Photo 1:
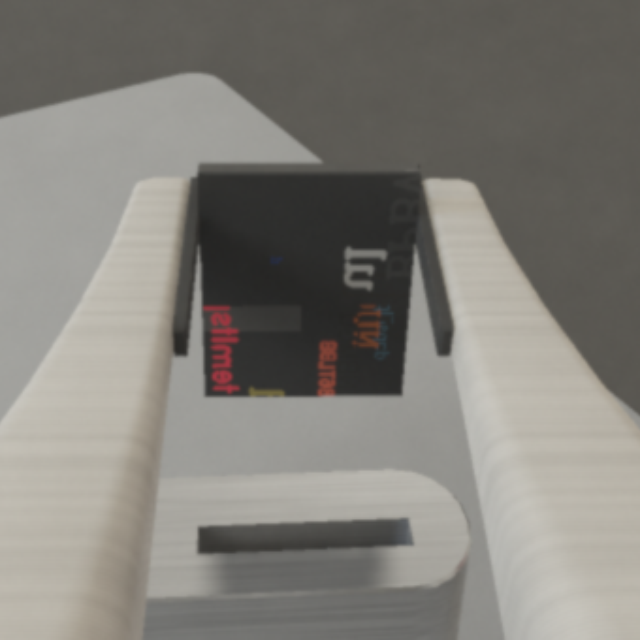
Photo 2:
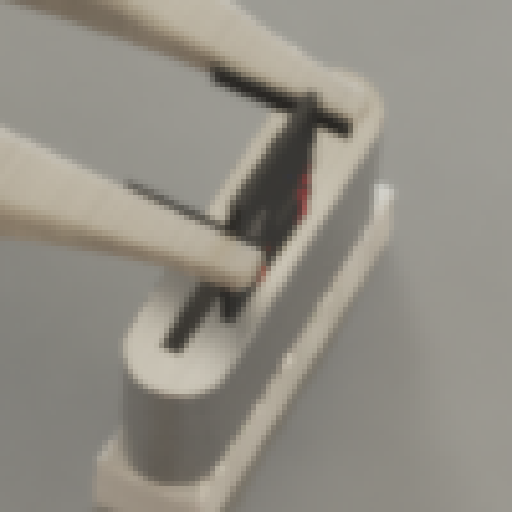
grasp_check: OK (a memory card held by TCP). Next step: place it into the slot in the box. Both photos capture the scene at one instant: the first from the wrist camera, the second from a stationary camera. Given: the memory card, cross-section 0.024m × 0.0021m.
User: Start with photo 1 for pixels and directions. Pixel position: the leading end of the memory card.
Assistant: [303, 391]
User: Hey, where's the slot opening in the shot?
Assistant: [305, 535]
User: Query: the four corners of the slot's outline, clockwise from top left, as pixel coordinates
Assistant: [197, 526], [409, 517], [414, 545], [196, 554]
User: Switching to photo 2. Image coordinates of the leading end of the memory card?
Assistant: [264, 266]
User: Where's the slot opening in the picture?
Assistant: [208, 290]
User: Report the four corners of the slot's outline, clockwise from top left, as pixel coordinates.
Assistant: [236, 225], [258, 235], [180, 356], [157, 346]
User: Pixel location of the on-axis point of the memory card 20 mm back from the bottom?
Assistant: [271, 193]
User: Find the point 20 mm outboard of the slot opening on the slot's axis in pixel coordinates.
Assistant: [213, 219]
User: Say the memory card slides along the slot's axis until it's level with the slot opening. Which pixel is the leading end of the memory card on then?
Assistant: [260, 315]
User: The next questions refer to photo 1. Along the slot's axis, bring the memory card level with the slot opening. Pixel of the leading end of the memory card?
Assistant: [301, 473]
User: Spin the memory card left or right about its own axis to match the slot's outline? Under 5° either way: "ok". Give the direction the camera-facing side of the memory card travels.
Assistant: ok
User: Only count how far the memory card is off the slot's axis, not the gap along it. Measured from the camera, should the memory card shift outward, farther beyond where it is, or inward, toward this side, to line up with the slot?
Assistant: Inward
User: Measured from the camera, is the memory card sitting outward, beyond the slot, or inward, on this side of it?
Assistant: Outward
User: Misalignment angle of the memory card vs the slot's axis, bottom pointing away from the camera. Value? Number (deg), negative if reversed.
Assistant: 0
